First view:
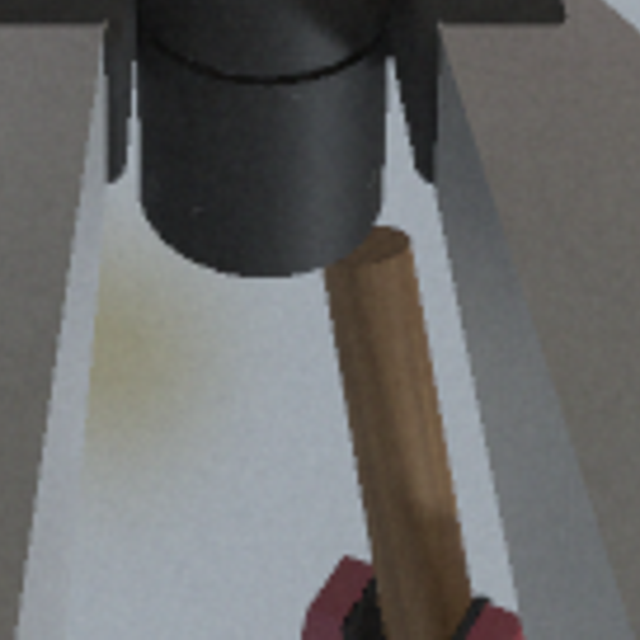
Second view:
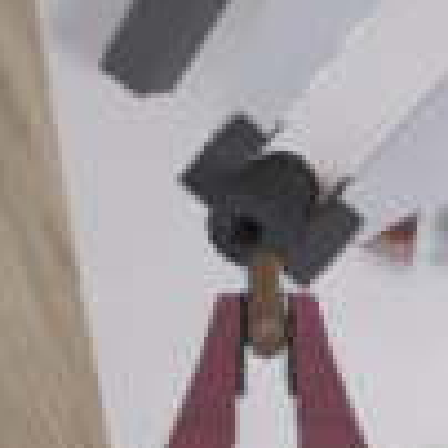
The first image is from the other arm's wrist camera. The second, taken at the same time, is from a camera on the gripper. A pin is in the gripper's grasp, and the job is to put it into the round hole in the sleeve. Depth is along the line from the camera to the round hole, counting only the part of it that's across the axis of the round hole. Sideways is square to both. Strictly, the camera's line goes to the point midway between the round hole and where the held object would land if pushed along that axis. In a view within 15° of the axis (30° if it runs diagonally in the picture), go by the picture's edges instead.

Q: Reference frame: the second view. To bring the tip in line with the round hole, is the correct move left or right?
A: left
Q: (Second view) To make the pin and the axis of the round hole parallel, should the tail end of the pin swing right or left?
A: left
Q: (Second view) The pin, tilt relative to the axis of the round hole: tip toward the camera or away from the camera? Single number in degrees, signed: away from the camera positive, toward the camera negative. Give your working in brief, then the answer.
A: Tip at (263, 269)
30 mm back along its center line: (266, 326)
If it were straight, that would be at (203, 349)
The difference has a component of 48.5 px toward the camera
At about 4.71 px/mm, that's 48.5 / 4.71 = 10.3 mm
Its tail end leans asin(10.3 / 30) = 20° that way, so its tip points away from the camera
Answer: 20
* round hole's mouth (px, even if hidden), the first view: (260, 185)
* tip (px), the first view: (364, 245)
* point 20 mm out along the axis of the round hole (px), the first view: (257, 412)
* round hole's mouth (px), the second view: (245, 231)
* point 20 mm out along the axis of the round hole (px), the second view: (206, 279)
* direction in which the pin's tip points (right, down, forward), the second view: [0.01, -0.34, 0.94]
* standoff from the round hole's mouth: 5.3 mm
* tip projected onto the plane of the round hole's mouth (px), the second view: (273, 256)
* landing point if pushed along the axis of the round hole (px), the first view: (367, 183)
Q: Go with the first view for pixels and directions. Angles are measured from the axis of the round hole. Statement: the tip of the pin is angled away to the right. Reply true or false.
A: false
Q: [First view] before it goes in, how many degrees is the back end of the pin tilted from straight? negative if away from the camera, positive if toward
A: +20°
